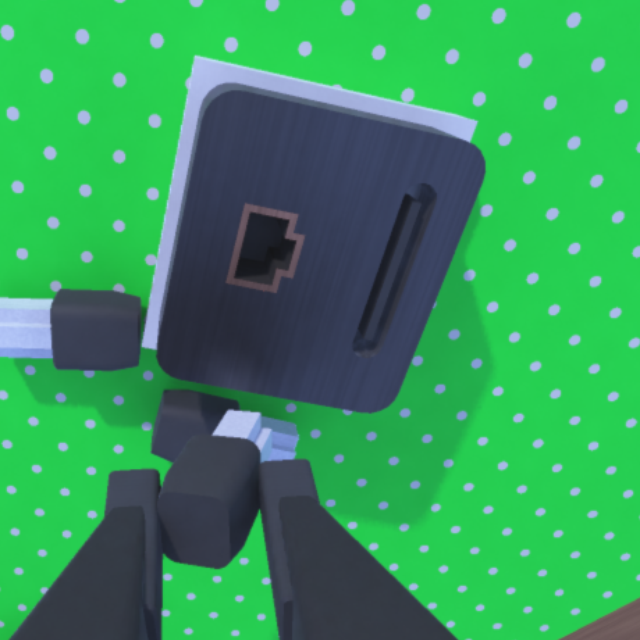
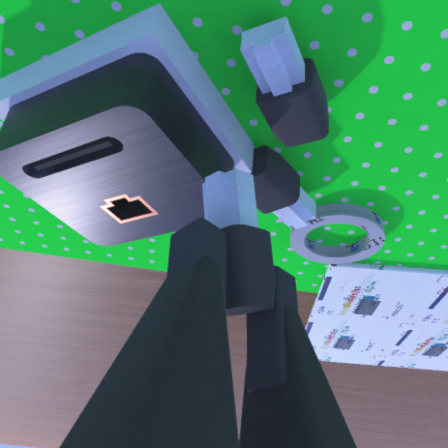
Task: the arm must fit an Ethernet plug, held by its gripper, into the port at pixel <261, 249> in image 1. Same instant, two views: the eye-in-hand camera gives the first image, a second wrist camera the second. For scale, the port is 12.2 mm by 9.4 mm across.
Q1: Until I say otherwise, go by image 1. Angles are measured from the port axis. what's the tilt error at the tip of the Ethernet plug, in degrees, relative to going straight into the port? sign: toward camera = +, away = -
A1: -7°

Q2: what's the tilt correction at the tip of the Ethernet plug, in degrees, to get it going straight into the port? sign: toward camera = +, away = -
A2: +7°

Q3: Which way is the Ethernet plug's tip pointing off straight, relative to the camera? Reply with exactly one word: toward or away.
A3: away

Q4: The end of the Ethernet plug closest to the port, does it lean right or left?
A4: It leans right.

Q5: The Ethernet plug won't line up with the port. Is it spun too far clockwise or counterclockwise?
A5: It's spun 16° too far counterclockwise.

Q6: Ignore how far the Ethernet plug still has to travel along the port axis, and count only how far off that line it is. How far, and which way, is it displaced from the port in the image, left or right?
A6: 10.0 mm left

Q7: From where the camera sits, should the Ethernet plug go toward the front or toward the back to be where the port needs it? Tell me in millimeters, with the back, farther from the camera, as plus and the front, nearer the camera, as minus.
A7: -35.8 mm

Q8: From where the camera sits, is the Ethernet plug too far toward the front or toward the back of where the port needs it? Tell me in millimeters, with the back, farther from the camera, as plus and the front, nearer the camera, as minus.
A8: +35.8 mm

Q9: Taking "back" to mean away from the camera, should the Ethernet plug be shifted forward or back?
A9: forward
